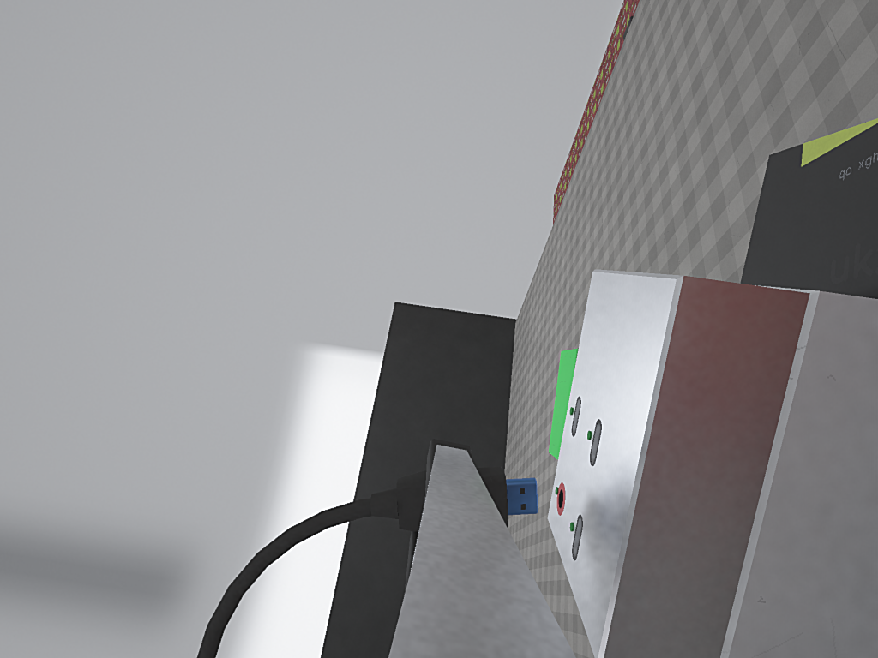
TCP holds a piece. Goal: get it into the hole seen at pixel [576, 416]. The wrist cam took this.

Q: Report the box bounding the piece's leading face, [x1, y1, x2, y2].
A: [535, 477, 538, 513]
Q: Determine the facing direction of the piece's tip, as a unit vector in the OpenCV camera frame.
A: [1.00, -0.06, -0.01]
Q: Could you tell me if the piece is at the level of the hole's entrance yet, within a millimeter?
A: No
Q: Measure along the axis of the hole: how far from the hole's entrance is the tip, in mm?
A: 8.8 mm
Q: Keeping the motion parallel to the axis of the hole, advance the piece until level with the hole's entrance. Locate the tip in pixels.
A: [575, 501]
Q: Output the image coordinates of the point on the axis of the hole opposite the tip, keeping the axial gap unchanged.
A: [540, 411]
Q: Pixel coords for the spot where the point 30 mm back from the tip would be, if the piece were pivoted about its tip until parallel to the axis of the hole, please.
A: [404, 475]
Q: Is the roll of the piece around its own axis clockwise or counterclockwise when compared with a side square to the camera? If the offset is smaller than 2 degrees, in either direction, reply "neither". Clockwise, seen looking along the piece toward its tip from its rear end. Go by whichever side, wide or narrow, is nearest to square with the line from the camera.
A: Clockwise
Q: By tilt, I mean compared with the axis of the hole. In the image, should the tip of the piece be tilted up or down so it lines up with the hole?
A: down
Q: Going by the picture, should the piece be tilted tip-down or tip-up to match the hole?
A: tip-down
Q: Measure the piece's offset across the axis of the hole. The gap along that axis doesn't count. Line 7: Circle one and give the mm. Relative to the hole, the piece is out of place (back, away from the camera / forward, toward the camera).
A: Forward, toward the camera, 5.1 mm
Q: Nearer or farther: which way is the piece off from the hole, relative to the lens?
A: Nearer
